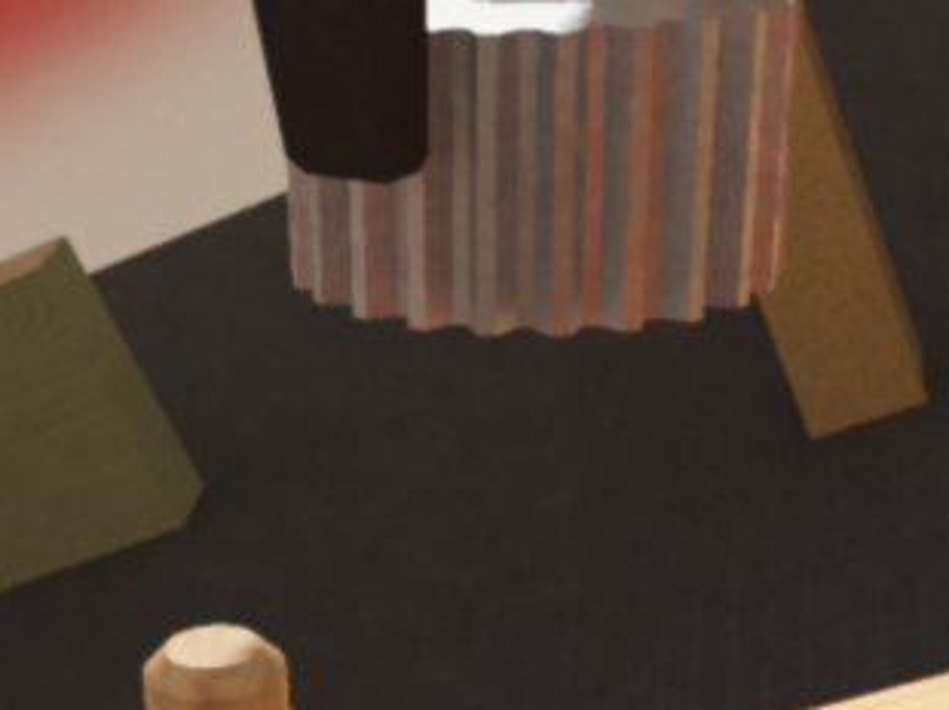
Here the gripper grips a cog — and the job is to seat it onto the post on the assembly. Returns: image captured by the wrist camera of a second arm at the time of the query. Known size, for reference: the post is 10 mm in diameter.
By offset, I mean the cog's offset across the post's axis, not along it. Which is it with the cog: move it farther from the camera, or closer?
Move it closer to the camera, 20.1 mm.

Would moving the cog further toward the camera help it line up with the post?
Yes

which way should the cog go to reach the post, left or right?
left
